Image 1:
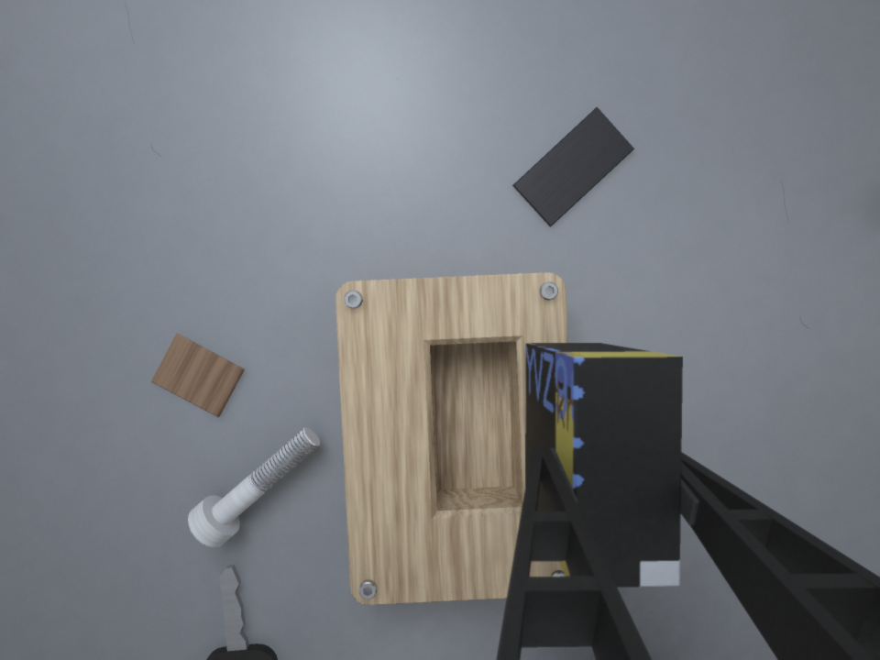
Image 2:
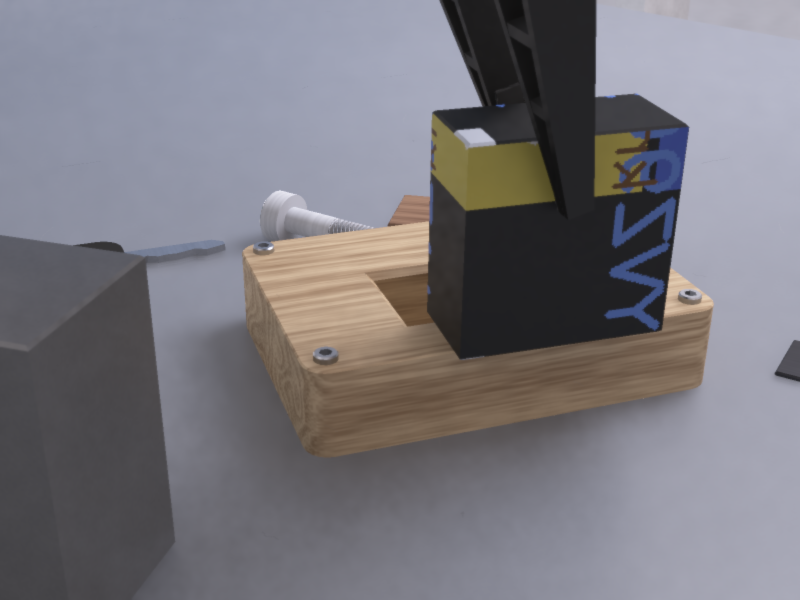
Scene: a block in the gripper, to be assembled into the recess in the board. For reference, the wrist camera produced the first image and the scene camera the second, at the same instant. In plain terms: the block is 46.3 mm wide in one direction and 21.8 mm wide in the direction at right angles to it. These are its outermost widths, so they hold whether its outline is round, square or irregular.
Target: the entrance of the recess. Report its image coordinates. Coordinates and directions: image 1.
[477, 427]
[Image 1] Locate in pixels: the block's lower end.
[561, 420]
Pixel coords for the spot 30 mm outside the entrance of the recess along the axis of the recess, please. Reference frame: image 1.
[488, 458]
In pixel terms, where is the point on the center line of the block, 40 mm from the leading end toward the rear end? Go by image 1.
[614, 463]
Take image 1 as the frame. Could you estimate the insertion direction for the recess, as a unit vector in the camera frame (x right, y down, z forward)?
[-0.01, -0.04, 1.00]
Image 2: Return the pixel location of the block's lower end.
[542, 323]
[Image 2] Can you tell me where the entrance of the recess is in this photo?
[491, 282]
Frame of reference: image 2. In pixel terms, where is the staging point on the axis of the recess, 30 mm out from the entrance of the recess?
[497, 163]
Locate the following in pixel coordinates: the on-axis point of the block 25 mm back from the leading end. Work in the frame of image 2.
[551, 217]
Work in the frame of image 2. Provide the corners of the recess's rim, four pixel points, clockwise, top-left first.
[373, 274], [562, 247], [612, 290], [409, 322]
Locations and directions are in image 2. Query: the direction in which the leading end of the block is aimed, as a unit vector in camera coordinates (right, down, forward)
[-0.01, 0.89, 0.46]
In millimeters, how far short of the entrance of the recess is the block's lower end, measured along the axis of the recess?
1 mm
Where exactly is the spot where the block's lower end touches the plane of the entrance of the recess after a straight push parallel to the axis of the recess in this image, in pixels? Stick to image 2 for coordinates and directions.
[542, 328]
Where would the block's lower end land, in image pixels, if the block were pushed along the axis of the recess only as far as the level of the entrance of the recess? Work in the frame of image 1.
[560, 419]
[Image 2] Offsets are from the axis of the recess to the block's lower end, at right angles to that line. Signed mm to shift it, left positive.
12 mm
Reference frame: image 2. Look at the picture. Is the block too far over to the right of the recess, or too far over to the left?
right
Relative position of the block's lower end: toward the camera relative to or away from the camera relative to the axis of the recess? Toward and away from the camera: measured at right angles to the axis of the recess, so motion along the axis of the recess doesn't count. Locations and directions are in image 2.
toward
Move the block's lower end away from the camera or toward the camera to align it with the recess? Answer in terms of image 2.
away
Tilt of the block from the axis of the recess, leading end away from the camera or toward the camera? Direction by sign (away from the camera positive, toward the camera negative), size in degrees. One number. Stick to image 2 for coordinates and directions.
0.6
